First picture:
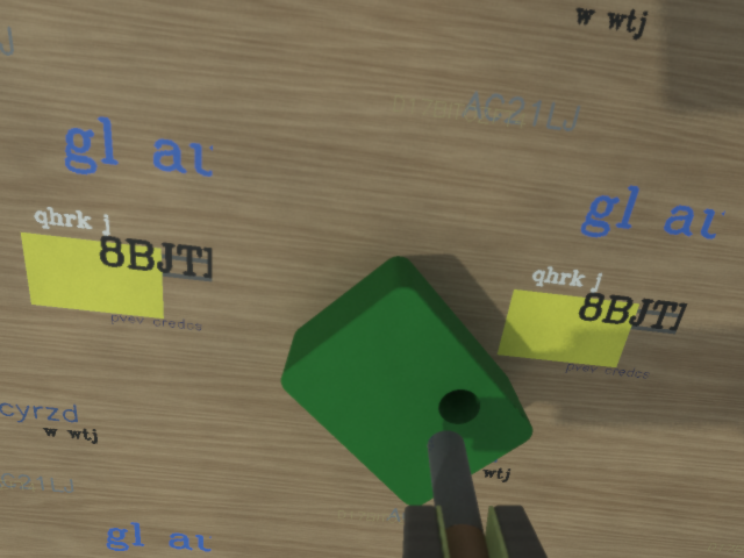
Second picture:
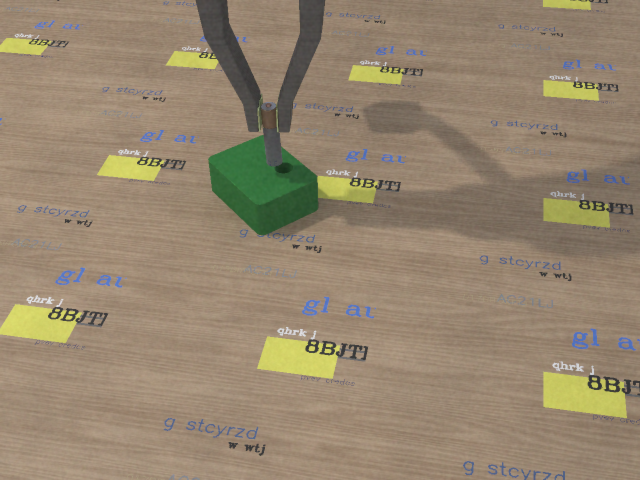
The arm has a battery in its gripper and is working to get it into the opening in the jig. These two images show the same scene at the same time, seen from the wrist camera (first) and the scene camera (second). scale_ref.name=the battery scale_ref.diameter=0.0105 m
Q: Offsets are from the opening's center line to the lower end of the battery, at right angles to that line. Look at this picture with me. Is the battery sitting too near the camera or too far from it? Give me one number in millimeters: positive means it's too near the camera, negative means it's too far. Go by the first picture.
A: -4.5 mm

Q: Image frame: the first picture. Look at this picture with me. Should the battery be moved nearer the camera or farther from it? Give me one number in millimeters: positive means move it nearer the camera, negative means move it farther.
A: +4.5 mm

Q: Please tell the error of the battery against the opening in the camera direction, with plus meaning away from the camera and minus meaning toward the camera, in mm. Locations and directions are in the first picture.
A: +4.5 mm

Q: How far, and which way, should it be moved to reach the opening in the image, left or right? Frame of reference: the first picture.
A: 6.5 mm right

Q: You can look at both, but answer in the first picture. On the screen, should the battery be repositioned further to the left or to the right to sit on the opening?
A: It should be repositioned further to the right.

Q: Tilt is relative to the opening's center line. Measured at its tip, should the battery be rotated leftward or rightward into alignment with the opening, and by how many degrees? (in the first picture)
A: Leftward, 2°

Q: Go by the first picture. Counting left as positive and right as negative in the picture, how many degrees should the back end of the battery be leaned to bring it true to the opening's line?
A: -2°
